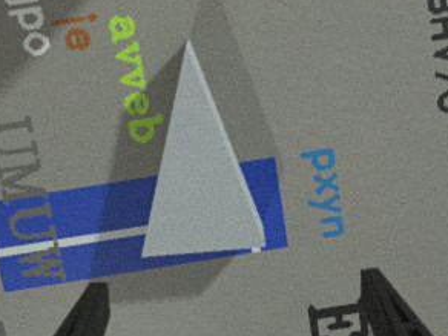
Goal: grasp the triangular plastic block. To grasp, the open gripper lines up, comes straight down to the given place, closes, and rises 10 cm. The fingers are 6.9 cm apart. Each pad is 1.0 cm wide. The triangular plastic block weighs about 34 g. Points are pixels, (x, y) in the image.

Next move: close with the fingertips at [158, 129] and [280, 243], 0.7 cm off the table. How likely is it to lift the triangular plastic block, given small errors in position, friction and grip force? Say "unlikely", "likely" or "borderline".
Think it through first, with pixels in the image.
Way in: clear.
The fingers overlap it by 1.2 cm from their tips.
Width at the pads: 5.7 cm
Once gripped, the pads press on it about 10° from head-on.
Weight: about 34 g
Center of mass: [198, 176], 0.8 cm horizontally from the middle of where it's gripped
The pads can hold that.
Answer: likely
